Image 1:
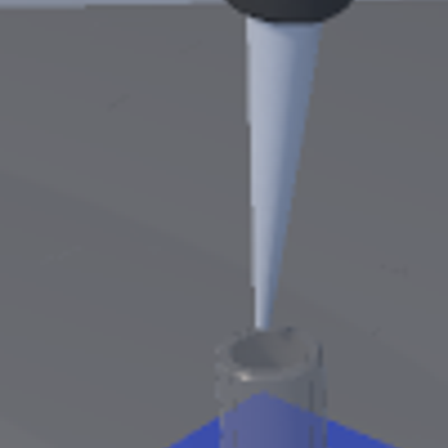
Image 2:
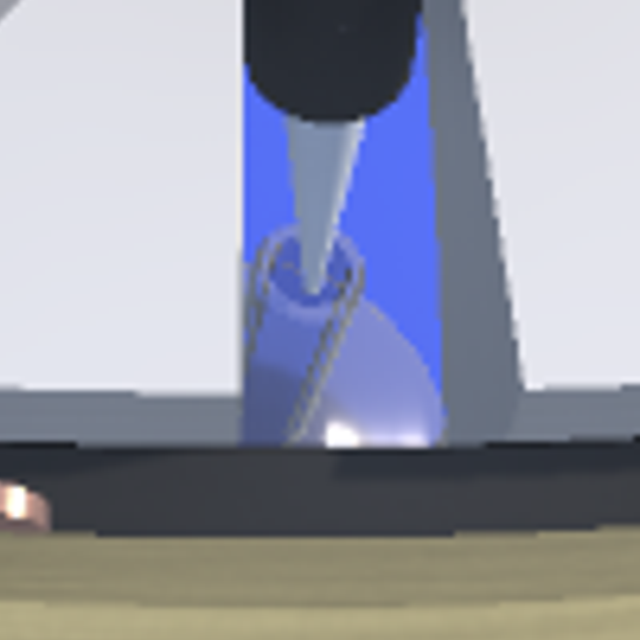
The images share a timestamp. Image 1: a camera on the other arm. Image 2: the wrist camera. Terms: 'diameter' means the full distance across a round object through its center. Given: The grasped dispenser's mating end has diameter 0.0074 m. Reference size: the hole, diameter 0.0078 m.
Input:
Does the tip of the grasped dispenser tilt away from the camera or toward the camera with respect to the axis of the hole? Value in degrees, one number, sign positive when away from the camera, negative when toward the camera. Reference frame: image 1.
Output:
1

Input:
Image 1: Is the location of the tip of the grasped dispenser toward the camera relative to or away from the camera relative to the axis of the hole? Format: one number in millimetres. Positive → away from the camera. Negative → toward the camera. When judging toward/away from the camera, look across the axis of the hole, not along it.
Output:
2.6

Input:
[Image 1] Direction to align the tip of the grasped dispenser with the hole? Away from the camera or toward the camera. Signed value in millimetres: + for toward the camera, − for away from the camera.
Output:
2.6

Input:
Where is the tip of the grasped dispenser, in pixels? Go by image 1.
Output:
(262, 325)

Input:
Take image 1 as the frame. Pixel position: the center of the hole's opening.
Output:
(268, 350)

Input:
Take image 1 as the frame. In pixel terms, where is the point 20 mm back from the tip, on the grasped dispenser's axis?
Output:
(275, 145)

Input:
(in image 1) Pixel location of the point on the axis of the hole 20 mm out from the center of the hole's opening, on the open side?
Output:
(257, 169)

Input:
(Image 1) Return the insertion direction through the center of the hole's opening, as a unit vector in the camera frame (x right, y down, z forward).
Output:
[0.05, 0.85, 0.53]

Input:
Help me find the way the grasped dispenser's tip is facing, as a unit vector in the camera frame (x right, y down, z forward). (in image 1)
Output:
[-0.07, 0.84, 0.54]

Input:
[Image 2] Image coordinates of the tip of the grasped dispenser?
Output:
(312, 288)

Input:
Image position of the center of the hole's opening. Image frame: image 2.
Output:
(310, 269)

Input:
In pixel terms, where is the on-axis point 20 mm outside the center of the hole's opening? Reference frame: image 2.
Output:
(345, 161)

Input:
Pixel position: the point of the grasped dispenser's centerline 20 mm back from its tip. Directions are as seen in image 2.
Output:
(320, 171)

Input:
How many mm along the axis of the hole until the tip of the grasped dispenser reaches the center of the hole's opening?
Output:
1.4 mm

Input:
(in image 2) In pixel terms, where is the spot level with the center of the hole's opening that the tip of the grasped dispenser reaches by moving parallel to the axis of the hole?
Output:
(309, 294)

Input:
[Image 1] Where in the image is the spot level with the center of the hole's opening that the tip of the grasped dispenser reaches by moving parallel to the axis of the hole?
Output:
(263, 337)
